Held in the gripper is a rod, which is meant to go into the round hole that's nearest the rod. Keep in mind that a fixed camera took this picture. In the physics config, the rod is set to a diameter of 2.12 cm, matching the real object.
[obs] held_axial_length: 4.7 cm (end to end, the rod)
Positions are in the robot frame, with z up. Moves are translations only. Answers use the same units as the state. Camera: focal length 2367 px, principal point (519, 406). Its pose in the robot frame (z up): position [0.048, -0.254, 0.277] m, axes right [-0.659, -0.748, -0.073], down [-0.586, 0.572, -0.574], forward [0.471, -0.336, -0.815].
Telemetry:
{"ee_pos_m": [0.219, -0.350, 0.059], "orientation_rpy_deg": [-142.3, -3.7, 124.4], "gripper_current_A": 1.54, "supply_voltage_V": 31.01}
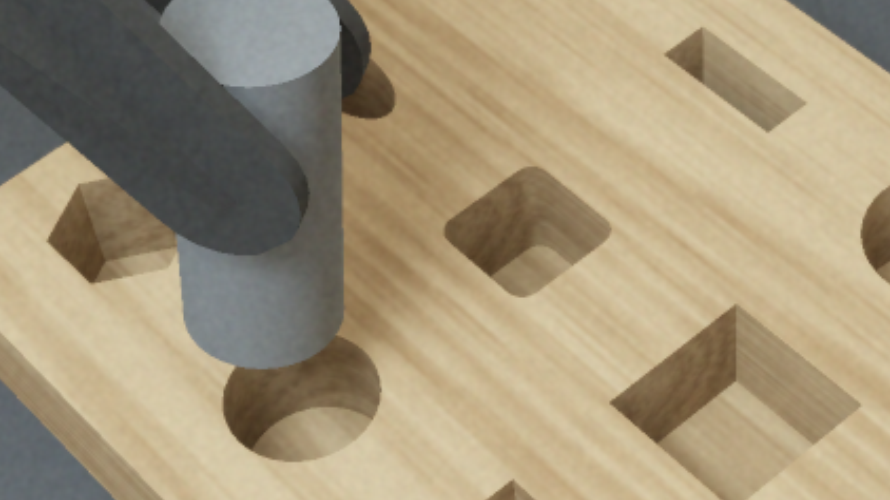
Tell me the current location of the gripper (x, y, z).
[0.219, -0.350, 0.059]

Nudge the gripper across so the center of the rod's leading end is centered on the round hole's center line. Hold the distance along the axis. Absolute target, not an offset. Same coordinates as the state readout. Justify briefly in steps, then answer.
Now at [0.219, -0.350, 0.059]
Move by [-0.006, 0.001, 0.000]
x: 0.219 - 0.006 = 0.213
y: -0.350 + 0.001 = -0.349
z: 0.059 + 0.000 = 0.059
Answer: [0.213, -0.349, 0.059]
